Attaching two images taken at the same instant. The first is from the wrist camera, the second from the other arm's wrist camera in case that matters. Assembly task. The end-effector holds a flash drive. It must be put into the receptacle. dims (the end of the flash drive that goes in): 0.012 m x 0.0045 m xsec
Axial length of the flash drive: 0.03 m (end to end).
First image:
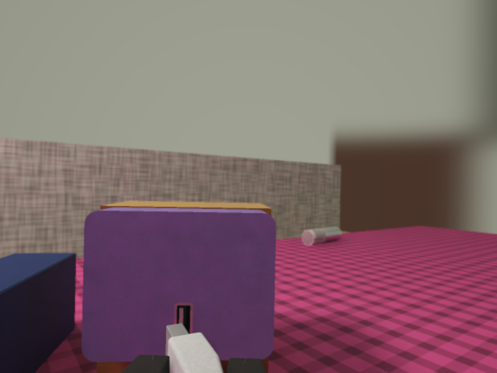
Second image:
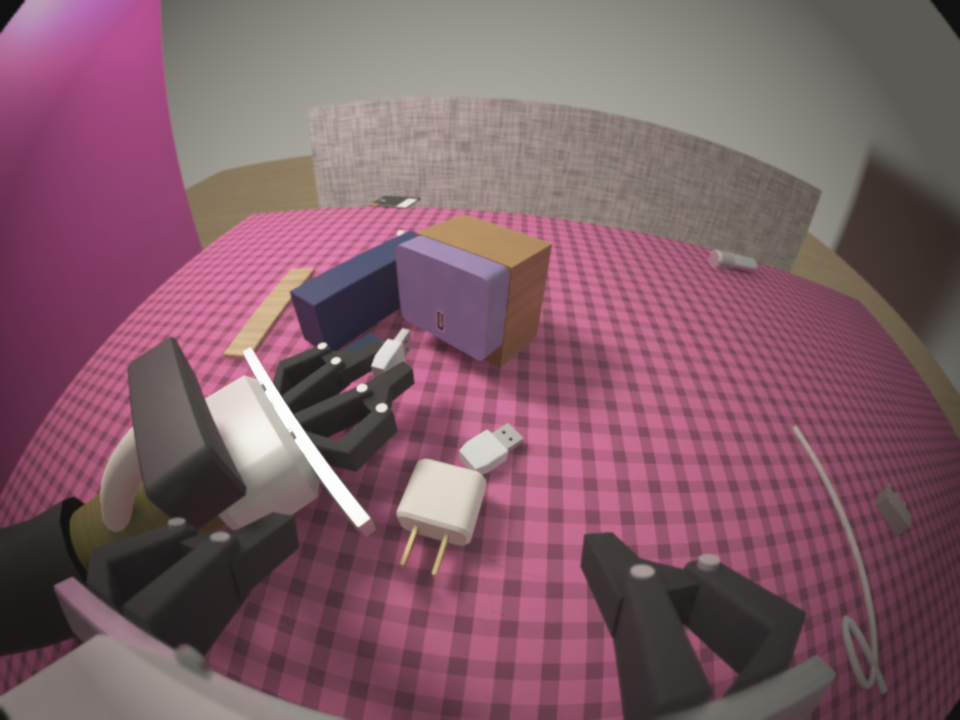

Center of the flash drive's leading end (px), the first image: (173, 345)
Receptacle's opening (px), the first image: (183, 322)
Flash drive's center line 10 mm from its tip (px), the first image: (182, 363)
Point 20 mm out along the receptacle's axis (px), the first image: (175, 349)
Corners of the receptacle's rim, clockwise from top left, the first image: (176, 305), (190, 305), (189, 340), (176, 340)
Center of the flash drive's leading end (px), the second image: (407, 338)
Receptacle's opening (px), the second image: (440, 321)
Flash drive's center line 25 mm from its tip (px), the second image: (385, 369)
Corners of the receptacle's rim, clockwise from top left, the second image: (437, 310), (443, 314), (443, 331), (437, 328)
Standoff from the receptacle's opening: 25.6 mm
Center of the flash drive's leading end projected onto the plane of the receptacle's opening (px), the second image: (440, 316)
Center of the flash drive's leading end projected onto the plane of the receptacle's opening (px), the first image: (184, 312)
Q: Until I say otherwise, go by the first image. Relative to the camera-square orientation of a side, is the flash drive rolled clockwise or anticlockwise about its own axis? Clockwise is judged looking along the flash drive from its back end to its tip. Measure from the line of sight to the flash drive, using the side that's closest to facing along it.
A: Clockwise
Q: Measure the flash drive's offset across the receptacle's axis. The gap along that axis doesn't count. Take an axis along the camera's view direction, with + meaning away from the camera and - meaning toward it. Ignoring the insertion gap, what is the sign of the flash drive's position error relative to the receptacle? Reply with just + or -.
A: -
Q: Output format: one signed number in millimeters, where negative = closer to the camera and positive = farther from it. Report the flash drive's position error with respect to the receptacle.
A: -3.6
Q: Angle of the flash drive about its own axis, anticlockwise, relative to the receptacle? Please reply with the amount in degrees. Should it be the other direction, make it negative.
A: 0
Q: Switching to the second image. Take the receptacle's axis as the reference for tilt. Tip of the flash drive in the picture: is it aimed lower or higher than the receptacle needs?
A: higher
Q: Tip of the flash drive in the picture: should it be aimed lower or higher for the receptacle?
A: lower
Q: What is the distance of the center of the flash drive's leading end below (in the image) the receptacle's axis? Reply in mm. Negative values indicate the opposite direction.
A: -2.4
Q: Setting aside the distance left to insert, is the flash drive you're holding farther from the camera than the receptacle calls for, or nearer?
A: Nearer
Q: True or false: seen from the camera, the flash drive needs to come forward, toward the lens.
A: False
